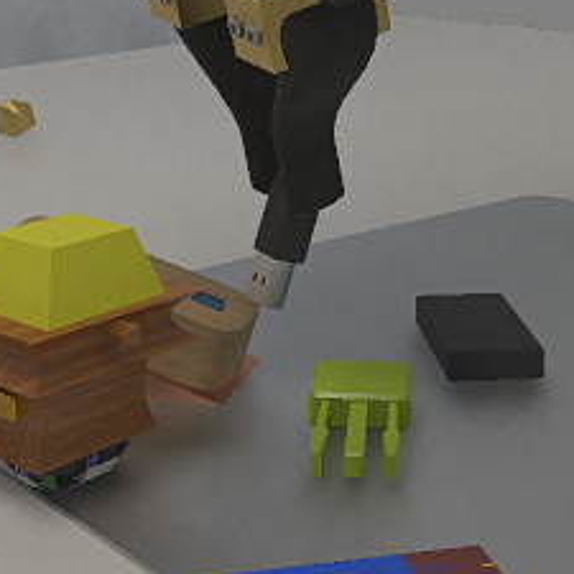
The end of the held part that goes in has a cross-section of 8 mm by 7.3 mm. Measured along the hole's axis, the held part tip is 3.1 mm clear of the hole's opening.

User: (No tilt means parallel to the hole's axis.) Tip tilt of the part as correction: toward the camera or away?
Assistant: As correction, the tip should be tilted 13° away from the camera.
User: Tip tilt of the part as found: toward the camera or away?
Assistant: As found, the tip is tilted 13° toward the camera.
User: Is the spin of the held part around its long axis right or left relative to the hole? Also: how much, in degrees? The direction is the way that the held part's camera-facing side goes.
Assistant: Can't tell exactly from this view: probably between 54 degrees left and 18 degrees left. I'd look again from closer, or from another side.
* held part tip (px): (264, 304)
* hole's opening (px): (210, 300)
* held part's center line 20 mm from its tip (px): (287, 224)
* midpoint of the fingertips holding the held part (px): (298, 196)
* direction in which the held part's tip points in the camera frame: [-0.28, 0.96, -0.04]
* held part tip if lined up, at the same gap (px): (213, 288)
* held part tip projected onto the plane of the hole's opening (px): (260, 315)
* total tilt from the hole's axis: 13 degrees
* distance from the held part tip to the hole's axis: 12.8 mm
